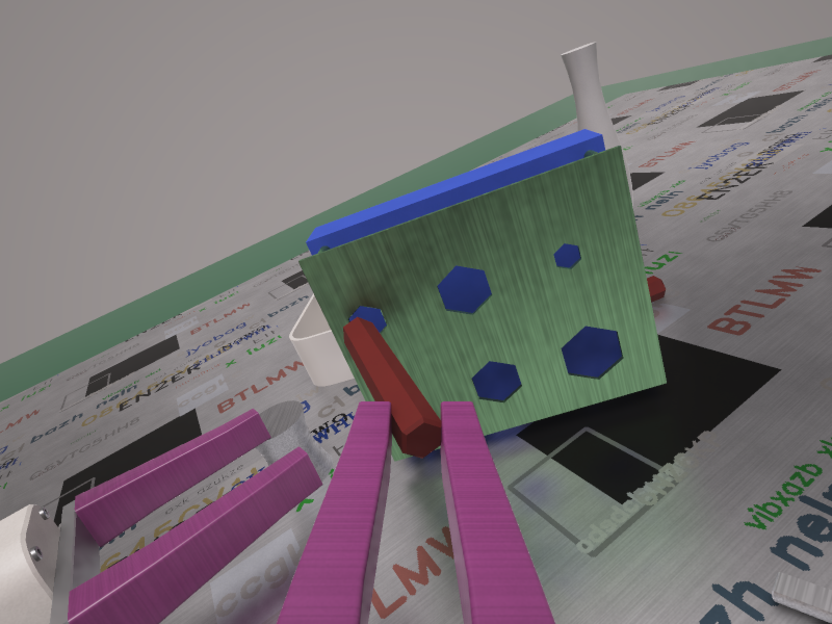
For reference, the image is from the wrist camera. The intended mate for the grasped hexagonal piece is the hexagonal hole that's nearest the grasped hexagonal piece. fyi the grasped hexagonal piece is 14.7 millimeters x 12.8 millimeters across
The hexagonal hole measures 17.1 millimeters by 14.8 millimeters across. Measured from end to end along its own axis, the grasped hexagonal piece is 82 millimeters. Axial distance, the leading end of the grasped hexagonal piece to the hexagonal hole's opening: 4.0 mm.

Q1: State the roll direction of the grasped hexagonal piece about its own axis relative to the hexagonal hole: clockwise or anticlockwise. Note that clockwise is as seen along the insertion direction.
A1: Clockwise
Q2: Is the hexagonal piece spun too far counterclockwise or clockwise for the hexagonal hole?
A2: Clockwise
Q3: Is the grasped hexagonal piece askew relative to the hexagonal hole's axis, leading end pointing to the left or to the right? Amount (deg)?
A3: Left, 19°
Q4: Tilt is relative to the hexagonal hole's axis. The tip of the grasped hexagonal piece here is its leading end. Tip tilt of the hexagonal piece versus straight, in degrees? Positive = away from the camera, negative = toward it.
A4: +7°
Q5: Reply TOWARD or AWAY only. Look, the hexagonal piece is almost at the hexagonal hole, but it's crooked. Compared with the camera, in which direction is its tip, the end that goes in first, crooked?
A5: AWAY
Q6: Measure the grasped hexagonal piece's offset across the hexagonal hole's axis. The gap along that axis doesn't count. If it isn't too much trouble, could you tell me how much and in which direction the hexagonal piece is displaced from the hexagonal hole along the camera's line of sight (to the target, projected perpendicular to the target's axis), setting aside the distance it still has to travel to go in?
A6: 3.0 mm away from the camera
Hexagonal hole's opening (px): (367,323)
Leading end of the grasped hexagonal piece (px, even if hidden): (357,331)
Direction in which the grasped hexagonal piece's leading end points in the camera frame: [-0.34, -0.36, 0.87]
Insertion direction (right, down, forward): [0.00, -0.41, 0.91]
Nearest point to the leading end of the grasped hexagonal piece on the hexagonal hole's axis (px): (366,327)
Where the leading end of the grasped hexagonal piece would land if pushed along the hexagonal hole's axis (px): (358,327)
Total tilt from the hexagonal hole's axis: 20°
